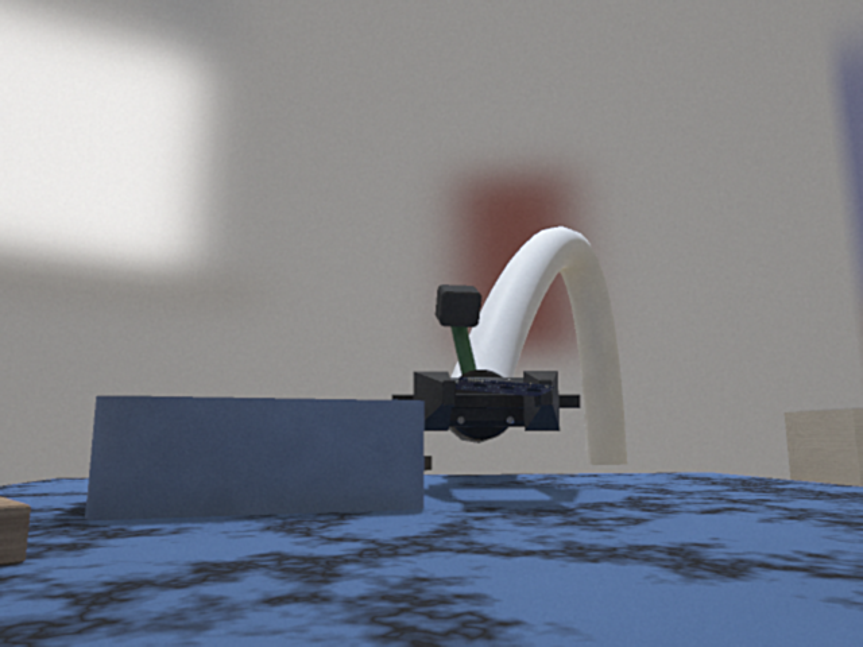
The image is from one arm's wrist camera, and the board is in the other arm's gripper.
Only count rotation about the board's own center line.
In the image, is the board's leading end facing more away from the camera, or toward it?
Toward
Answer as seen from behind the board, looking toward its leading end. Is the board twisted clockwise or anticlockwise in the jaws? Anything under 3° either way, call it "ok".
Anticlockwise
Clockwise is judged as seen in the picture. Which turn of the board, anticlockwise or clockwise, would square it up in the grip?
Anticlockwise
